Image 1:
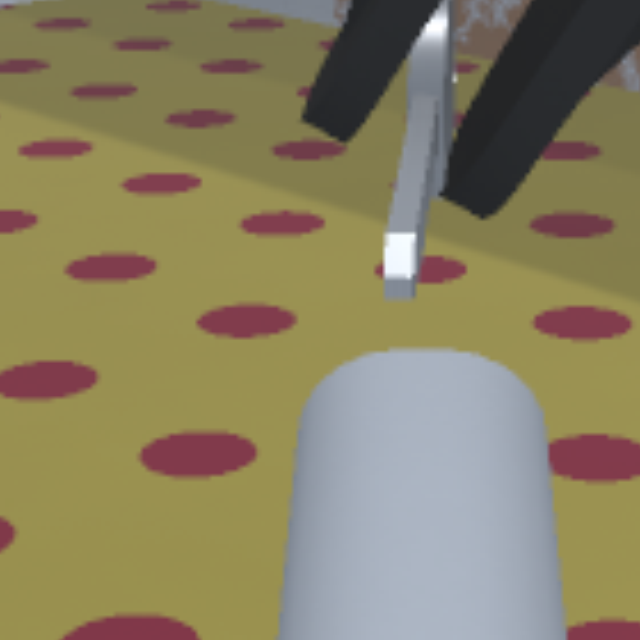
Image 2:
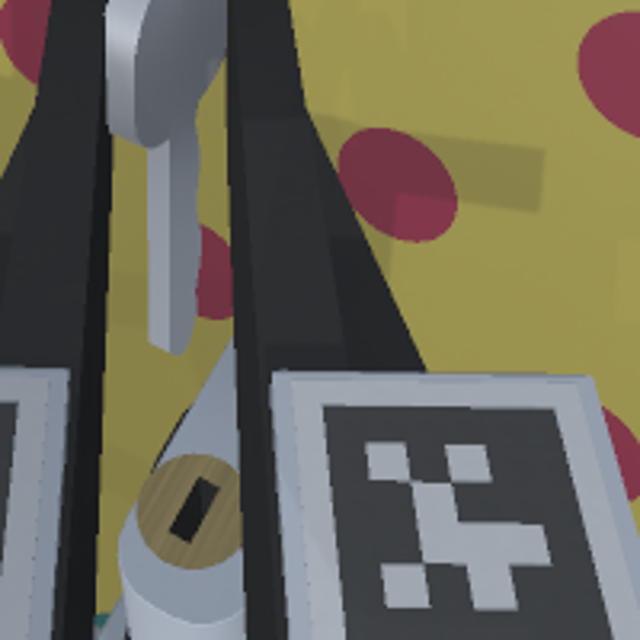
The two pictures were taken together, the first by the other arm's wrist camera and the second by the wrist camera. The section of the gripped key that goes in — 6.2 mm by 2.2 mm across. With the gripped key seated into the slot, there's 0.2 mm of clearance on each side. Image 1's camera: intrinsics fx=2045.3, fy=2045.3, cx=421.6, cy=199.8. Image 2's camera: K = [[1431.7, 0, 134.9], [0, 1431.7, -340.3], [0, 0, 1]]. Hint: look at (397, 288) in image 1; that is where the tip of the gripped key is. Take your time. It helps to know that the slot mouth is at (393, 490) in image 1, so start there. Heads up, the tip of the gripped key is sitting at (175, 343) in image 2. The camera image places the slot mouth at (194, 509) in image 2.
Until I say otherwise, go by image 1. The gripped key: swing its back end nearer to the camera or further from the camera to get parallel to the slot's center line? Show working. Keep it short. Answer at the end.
Tip at (397, 288)
30 mm back along its center line: (425, 132)
If it were straight, that would be at (401, 119)
The difference has a component of 11.5 px further from the camera
At about 10.41 px/mm, that's 11.5 / 10.41 = 1.1 mm
Its back end leans asin(1.1 / 30) = 2° that way, so its tip points nearer to the camera
Answer: nearer
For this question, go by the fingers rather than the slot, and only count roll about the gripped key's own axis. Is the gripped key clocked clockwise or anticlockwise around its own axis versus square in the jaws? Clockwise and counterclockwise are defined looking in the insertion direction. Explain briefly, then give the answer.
Across its tip, its midline runs from (382, 288) to (412, 288)
Square in the fingers, that would run from (384, 281) to (410, 295)
So it's rolled about 29° clockwise
Answer: clockwise
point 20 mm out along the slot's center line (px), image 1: (396, 328)
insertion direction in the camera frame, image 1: [0.00, 0.45, -0.89]
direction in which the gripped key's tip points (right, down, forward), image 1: [-0.07, 0.42, -0.91]
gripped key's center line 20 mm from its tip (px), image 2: (175, 194)
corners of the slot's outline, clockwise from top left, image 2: (198, 476), (220, 487), (190, 544), (167, 532)
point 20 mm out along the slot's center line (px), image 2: (180, 383)
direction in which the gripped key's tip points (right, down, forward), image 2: [0.01, 0.89, 0.46]
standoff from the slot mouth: 25.8 mm
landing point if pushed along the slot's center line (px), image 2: (194, 509)
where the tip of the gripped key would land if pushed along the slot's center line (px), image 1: (393, 490)
